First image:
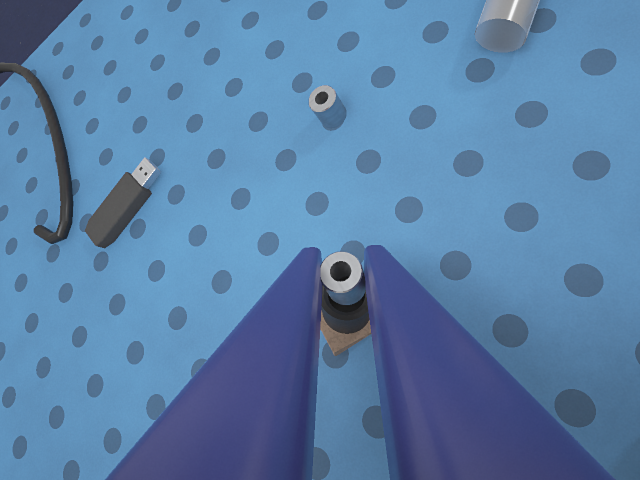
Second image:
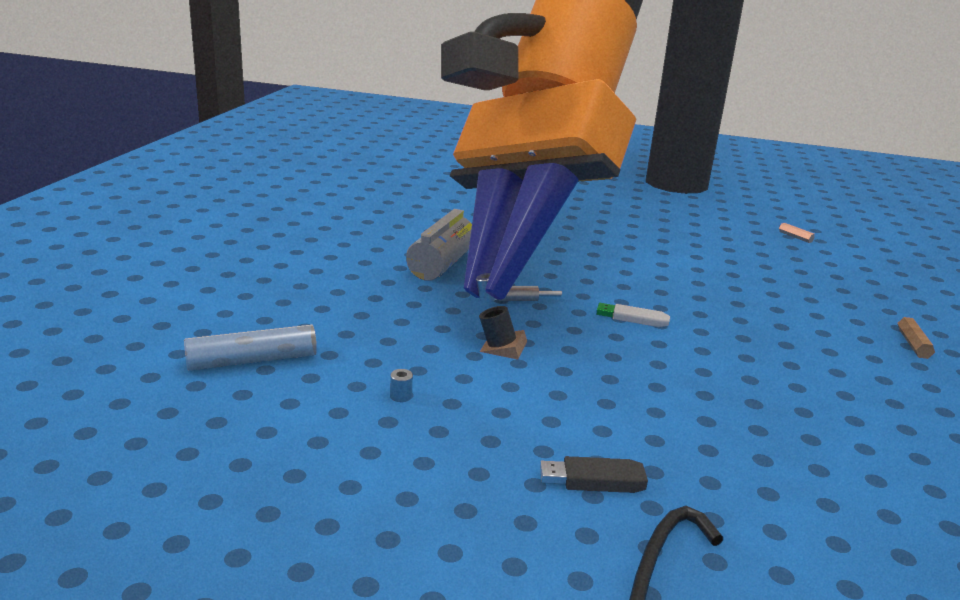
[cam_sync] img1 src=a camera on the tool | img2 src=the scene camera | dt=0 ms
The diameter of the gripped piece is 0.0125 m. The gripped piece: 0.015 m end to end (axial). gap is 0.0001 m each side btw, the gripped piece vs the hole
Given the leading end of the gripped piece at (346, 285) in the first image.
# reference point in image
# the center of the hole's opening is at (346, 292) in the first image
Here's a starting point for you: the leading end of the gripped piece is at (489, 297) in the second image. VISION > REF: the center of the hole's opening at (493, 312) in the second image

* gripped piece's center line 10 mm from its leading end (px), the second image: (487, 283)
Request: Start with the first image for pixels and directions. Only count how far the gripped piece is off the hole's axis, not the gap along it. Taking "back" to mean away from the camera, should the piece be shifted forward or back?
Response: back
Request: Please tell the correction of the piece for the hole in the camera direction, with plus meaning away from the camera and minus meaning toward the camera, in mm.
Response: +0.7 mm
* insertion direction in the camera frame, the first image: [0.06, 0.42, 0.90]
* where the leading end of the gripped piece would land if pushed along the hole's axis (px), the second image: (494, 311)
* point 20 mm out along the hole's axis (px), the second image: (484, 283)
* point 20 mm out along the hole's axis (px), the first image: (345, 271)
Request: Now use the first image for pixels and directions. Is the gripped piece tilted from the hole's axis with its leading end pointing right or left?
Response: right
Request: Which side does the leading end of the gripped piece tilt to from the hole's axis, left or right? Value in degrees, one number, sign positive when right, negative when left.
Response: 6
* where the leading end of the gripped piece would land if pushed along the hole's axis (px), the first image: (346, 294)
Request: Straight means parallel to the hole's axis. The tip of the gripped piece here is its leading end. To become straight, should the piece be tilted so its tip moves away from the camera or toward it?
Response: It should be tilted so its tip moves toward the camera.
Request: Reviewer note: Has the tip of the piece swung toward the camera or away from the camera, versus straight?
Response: The tip has swung 3° away from the camera.
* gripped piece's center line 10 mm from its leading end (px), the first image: (342, 276)
